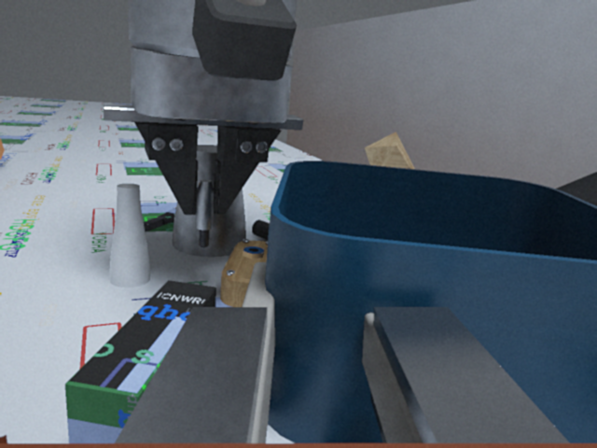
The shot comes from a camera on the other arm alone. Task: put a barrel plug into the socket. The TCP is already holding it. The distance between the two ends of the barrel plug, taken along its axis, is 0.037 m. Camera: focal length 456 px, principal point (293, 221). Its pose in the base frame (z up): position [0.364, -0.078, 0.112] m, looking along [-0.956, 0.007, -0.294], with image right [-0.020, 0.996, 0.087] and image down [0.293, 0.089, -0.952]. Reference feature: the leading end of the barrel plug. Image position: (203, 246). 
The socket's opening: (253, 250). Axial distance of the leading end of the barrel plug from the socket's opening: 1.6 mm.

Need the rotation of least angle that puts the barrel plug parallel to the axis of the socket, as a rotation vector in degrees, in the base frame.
[0, 0, 0]
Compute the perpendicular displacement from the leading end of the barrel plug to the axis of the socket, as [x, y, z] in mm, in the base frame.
[-5.2, 27.0, 0.0]
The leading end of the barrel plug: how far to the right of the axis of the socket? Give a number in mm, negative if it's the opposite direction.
-27.4
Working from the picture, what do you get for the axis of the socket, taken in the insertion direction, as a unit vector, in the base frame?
[0.00, 0.00, -1.00]
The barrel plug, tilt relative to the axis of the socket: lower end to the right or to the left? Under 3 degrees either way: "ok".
ok
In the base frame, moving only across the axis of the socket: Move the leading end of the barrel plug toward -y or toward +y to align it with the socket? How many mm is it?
+y, 27.0 mm
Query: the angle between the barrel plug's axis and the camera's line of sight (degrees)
69 degrees
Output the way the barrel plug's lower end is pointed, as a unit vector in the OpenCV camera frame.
[-0.08, 0.95, 0.29]
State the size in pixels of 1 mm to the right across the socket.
1.8
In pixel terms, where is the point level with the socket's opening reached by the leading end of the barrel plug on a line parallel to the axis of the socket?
(203, 249)
